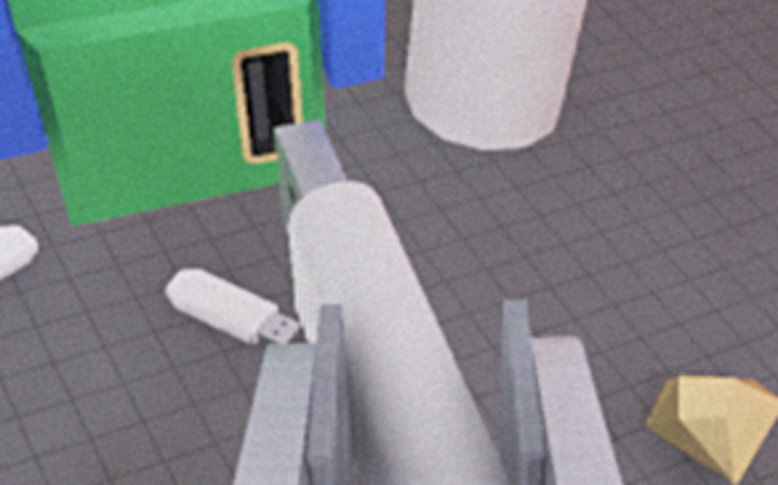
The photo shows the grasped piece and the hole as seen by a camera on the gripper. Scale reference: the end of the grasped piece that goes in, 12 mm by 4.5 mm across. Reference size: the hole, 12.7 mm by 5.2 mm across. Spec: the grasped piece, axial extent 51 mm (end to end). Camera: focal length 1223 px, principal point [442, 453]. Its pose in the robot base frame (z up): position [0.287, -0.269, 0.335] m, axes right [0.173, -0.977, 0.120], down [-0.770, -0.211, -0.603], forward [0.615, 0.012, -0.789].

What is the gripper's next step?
It's lined up and straight, so push it straight in.
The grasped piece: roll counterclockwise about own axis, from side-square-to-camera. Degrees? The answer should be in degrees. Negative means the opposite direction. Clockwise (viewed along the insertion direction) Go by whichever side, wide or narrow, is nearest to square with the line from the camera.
-14
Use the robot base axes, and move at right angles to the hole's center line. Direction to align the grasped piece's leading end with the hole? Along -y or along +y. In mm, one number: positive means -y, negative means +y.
-0.2
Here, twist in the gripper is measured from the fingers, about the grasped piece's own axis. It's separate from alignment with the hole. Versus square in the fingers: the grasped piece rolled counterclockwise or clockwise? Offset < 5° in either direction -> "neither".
neither
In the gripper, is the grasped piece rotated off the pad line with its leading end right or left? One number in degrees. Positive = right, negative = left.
-18
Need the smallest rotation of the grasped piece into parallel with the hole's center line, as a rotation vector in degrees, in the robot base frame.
[0, 0, 0]
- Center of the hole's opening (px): [269, 105]
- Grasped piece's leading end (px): [300, 171]
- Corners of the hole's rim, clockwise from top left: [238, 57], [289, 48], [297, 149], [250, 158]
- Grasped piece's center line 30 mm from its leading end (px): [396, 399]
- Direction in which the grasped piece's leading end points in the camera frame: [-0.33, -0.77, 0.55]
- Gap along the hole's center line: 11.0 mm
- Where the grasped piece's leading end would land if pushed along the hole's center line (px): [271, 103]
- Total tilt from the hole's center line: 0°
